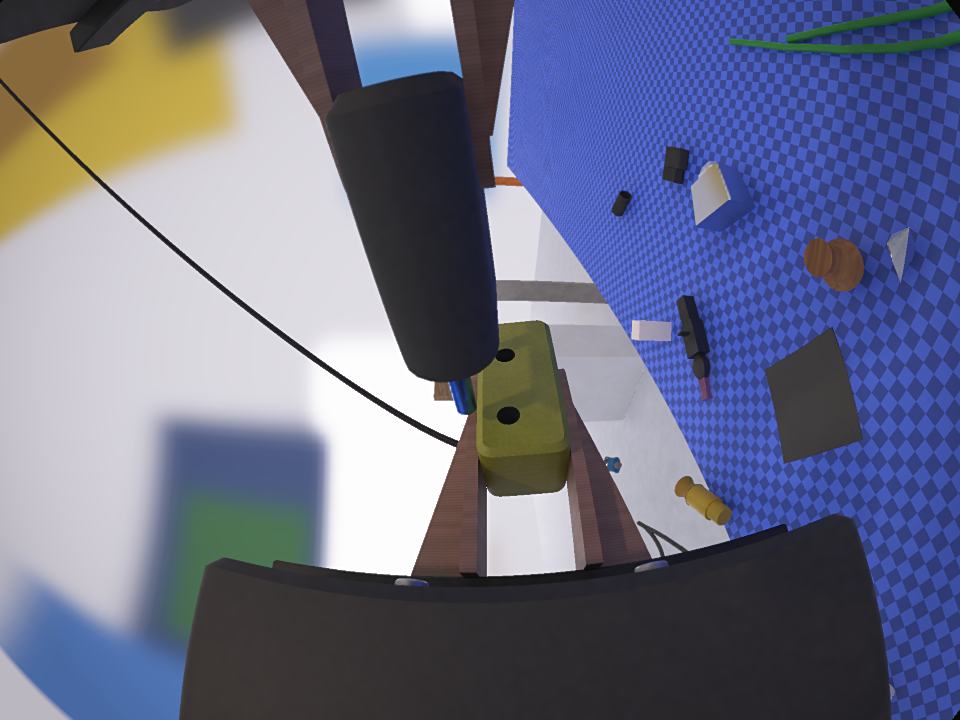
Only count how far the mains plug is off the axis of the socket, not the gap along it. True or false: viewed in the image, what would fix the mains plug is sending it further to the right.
True
